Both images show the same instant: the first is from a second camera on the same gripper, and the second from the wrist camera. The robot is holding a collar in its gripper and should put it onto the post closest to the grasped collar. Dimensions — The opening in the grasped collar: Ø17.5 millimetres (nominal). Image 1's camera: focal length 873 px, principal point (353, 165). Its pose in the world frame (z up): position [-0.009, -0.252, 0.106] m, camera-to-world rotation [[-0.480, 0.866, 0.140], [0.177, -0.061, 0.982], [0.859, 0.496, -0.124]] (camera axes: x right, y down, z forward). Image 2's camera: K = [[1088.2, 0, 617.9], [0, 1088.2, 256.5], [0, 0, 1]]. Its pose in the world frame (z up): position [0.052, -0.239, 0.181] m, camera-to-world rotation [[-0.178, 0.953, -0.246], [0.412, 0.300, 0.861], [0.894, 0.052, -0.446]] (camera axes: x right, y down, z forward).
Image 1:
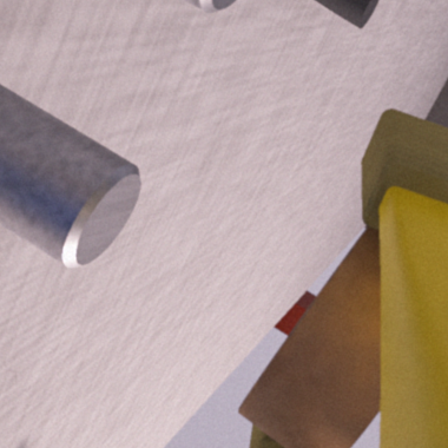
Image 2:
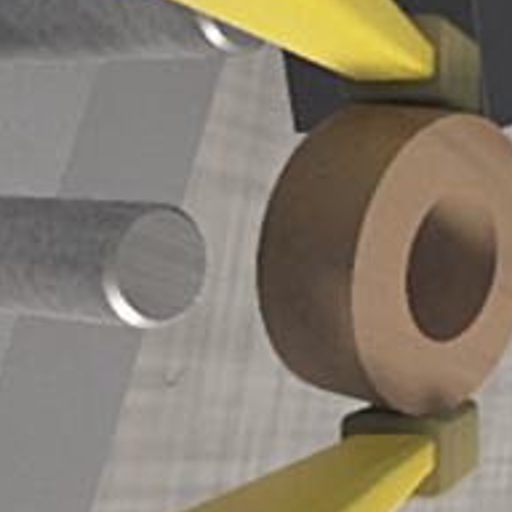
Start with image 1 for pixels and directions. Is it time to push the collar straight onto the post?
No. Tilt the collar's tail end 5° up in the image and 4° toward the camera, pivoting on its leading end. Shift the collar 4.9 mm down in the image. Then slide it straight on.
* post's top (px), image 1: (109, 219)
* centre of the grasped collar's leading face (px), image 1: (315, 301)
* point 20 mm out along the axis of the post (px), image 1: (235, 296)
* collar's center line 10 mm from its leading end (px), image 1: (378, 346)
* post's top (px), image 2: (162, 265)
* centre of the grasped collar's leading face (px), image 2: (362, 248)
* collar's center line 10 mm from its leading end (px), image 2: (431, 261)
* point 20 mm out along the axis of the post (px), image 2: (281, 275)
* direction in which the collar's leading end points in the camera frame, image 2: [-0.88, -0.16, 0.44]
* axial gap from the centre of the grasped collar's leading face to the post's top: 29.4 mm
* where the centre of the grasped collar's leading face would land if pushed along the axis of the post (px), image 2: (184, 237)
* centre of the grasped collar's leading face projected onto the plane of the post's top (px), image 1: (130, 189)
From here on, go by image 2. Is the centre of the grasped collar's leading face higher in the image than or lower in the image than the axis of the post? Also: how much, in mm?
3.9 mm higher
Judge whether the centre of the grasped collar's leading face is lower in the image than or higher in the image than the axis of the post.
higher
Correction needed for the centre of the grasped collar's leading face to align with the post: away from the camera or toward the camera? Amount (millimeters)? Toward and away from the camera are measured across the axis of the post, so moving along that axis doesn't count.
3.0 mm toward
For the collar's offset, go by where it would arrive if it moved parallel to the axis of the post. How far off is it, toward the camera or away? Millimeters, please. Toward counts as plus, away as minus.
-3.0 mm
